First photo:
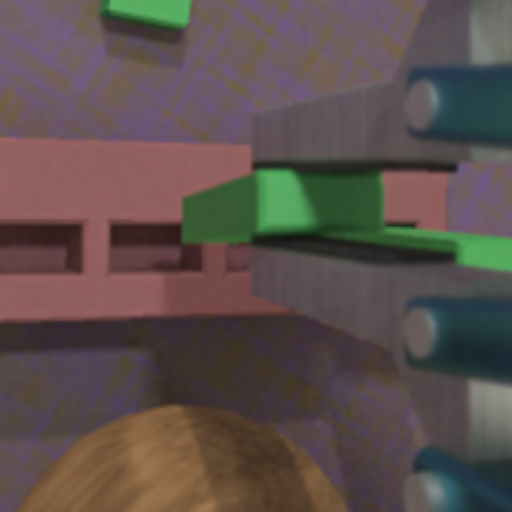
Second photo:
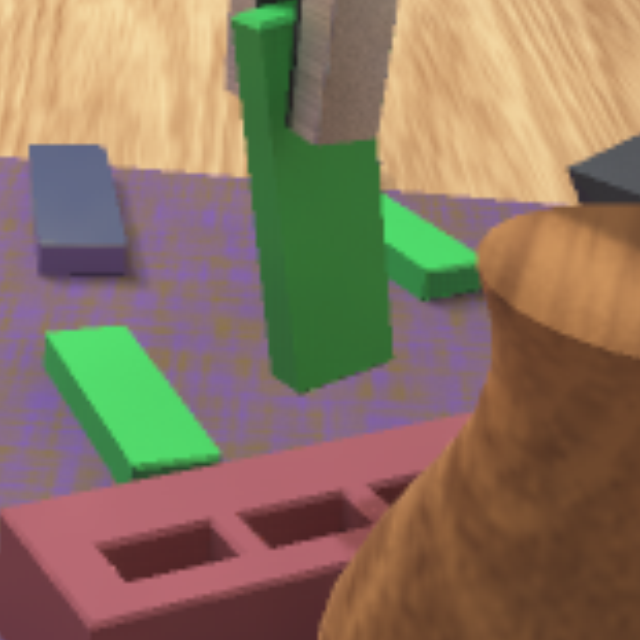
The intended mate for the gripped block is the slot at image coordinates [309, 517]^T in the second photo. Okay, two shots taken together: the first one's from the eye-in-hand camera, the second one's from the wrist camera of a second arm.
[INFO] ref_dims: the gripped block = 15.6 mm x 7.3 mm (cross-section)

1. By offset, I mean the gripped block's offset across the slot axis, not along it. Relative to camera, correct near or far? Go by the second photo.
Near
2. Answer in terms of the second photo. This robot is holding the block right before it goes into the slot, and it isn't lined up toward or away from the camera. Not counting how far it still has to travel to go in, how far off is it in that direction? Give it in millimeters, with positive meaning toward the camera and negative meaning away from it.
-7.8 mm
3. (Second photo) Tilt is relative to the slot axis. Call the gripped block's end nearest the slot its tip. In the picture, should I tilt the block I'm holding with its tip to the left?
Yes
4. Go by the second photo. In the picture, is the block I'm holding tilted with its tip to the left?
No
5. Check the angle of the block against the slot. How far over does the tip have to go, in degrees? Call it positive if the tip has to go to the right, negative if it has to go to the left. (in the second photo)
-11°
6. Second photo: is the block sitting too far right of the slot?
yes
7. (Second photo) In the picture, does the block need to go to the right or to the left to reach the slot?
It needs to go to the left.
